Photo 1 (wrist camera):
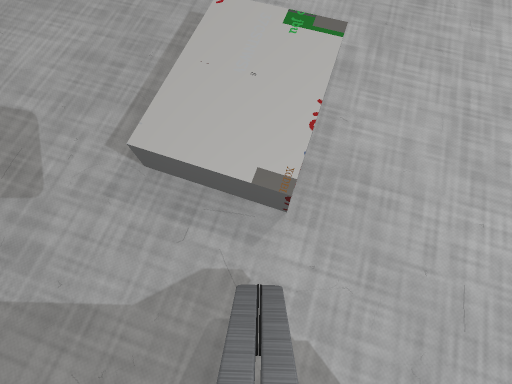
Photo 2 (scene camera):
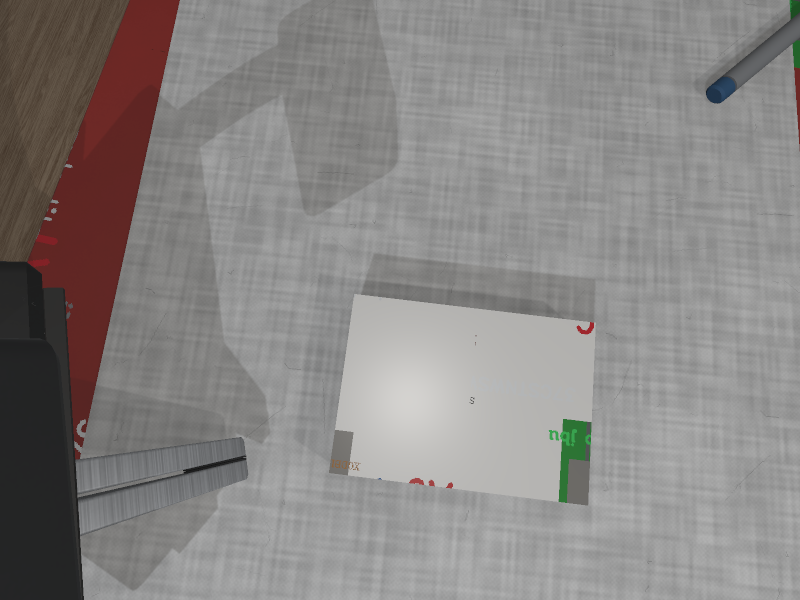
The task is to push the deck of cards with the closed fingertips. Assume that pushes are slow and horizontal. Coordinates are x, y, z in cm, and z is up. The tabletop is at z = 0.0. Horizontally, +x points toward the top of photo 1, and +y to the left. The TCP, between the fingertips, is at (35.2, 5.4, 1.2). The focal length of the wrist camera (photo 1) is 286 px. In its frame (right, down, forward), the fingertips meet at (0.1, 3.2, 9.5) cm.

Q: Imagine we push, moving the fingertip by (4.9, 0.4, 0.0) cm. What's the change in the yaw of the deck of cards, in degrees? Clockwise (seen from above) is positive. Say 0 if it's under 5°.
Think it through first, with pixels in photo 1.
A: The push goes from (259, 288) to (249, 159).
In photo 1, it goes mostly up.
The center of mass is at (248, 92). Projected to the push's height, it's at (248, 87).
The push's line passes through the center of mass.
Pushing up, through the center of mass, slides it with almost no turn.
Answer: 0

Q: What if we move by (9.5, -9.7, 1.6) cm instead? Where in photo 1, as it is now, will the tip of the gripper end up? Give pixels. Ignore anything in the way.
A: (497, 38)

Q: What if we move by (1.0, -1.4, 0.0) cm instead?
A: (299, 258)
